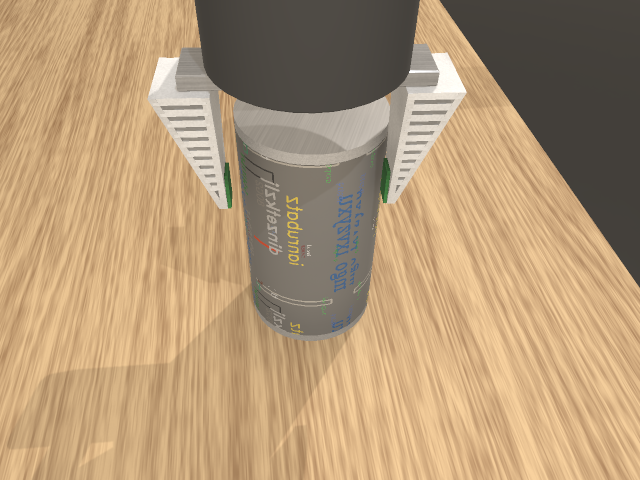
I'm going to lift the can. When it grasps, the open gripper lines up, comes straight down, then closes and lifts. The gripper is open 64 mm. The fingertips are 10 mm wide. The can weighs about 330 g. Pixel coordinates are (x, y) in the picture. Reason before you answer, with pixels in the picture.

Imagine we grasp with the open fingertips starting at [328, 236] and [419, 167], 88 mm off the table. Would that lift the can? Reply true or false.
Way in: clear.
The fingers overlap it by 34 mm from their tips.
They meet a corner or a slope.
That's too steep for friction to hold.
Answer: false
